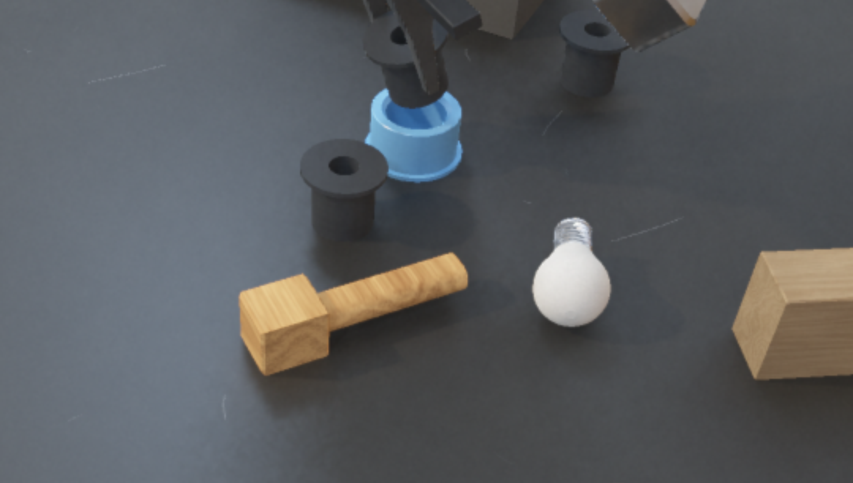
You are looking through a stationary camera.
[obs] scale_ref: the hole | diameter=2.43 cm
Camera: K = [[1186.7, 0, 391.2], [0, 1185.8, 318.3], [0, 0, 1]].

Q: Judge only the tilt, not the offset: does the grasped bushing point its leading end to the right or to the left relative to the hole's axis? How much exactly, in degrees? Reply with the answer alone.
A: 14° right
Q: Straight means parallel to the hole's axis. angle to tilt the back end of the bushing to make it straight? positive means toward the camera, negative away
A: -9°
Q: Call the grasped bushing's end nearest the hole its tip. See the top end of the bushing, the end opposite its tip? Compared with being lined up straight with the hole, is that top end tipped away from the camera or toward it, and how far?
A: Toward the camera, 9 degrees.
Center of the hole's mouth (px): (416, 108)
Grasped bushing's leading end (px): (418, 86)
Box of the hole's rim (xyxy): [385, 90, 447, 127]
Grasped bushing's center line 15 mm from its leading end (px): (410, 57)
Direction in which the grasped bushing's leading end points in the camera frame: [0.21, 0.58, 0.79]
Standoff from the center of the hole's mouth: 10 mm
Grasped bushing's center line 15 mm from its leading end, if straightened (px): (421, 53)
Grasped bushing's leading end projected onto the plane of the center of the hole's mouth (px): (416, 108)
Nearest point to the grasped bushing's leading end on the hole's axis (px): (418, 87)
